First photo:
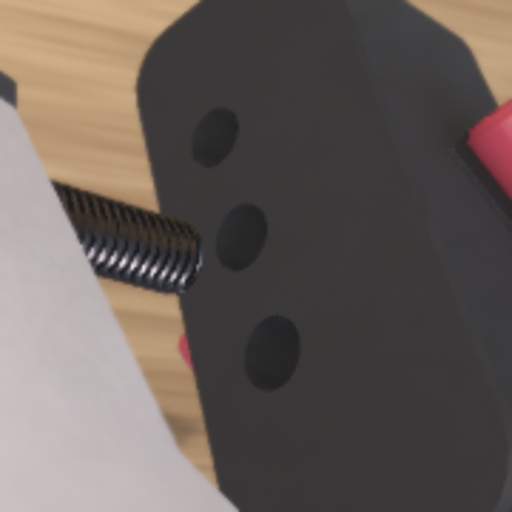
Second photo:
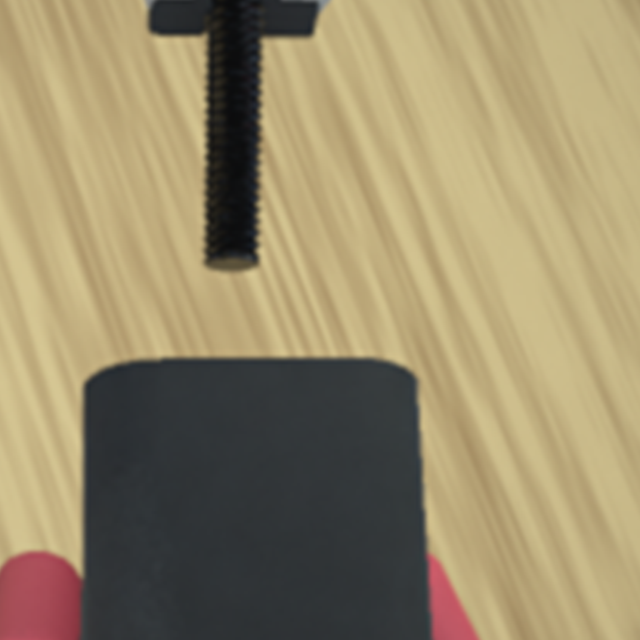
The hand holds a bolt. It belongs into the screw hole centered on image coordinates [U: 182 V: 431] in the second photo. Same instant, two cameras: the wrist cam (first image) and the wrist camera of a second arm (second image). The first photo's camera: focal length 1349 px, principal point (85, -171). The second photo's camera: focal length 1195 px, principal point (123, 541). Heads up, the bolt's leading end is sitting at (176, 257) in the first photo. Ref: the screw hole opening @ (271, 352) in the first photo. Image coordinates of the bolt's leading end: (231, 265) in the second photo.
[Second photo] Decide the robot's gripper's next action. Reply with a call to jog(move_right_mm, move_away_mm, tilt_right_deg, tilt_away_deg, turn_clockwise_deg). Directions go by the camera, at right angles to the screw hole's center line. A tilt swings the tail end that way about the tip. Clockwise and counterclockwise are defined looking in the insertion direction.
jog(-5.3, -0.5, -2, 10, 0)
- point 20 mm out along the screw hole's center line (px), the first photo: (108, 281)
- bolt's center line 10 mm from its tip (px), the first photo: (92, 233)
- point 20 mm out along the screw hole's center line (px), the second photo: (178, 241)
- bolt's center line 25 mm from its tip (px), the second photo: (234, 21)
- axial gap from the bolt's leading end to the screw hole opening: 17.4 mm
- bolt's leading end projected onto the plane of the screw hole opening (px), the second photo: (236, 430)
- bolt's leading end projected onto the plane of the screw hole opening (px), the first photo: (315, 322)
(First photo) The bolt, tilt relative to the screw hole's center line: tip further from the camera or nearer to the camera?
further
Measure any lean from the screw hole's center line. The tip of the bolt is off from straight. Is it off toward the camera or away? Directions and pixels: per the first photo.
away
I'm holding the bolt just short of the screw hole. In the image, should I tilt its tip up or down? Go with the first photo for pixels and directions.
Down
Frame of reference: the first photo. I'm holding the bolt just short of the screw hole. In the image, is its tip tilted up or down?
Up
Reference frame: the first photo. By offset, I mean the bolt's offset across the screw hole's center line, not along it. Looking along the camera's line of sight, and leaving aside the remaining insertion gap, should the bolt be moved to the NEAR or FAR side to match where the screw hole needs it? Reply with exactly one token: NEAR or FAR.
FAR
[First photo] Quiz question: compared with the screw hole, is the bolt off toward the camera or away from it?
Toward it
